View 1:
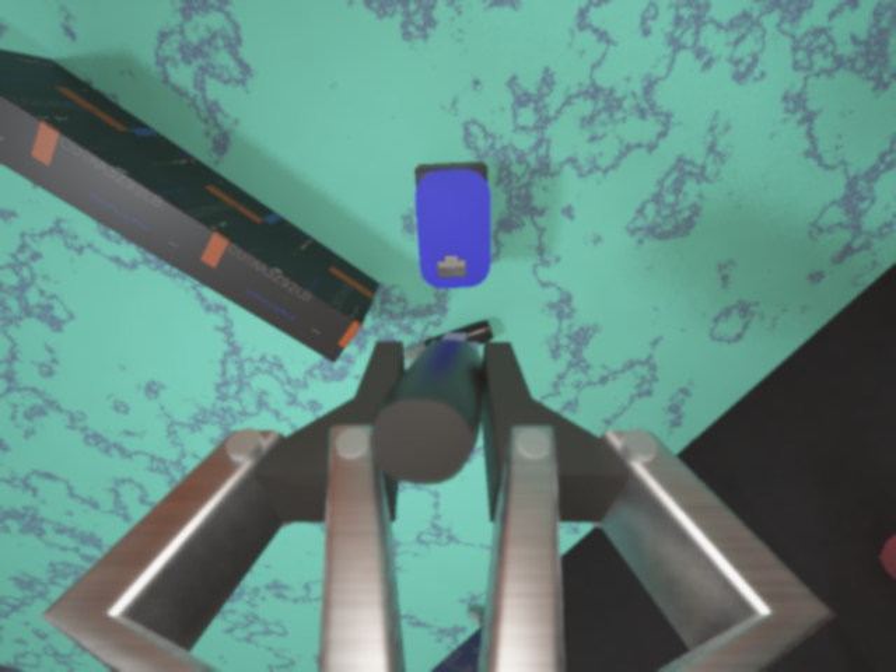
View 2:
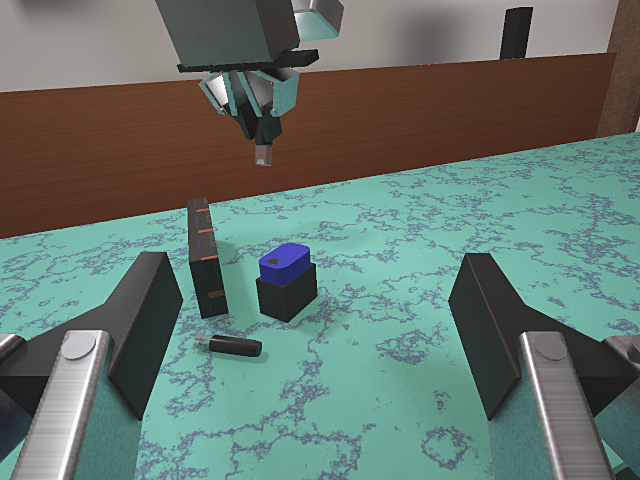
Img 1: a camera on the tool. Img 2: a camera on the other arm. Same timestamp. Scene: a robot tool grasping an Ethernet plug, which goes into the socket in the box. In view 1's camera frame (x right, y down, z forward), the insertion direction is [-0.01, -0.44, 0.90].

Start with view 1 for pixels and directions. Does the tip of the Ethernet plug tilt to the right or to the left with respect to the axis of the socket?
Right
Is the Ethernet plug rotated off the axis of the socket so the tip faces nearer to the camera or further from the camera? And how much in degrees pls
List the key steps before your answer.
Tip at (455, 354)
50 mm back along its center line: (427, 424)
If it were straight, that would be at (464, 517)
The difference has a component of 81.6 px nearer to the camera
At about 5.37 px/mm, that's 81.6 / 5.37 = 15.2 mm
Its tail end leans asin(15.2 / 50) = 18° that way, so its tip points further from the camera
=> 18° further
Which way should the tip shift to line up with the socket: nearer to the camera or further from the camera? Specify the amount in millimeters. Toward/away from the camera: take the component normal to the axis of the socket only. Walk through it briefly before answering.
View 1: tip at (455, 354), socket at (451, 269)
View 2: tip at (263, 165), socket at (272, 261)
Let g be the gap along the axis, d the offset away from view 1's camera, and s the offset to the right in view 1
s ≈ -0.1 mm
In view 1 it looks 21.5 mm out along the axis: 0.29 g + 0.96 d = 21.5
In view 2 it looks 76.7 mm out along the axis: 0.89 g - 0.34 d - 0.3 s = 76.7
Solving: g = 84.9 mm, d = -3.3 mm
=> 3.3 mm further
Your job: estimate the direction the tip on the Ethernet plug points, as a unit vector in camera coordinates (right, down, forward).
[0.09, -0.15, 0.98]
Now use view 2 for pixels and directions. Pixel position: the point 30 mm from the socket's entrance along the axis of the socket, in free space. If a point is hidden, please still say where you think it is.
(268, 230)
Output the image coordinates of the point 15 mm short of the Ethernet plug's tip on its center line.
(263, 145)
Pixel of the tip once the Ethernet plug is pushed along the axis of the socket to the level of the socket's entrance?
(274, 260)
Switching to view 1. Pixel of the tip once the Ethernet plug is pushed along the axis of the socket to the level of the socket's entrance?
(450, 262)
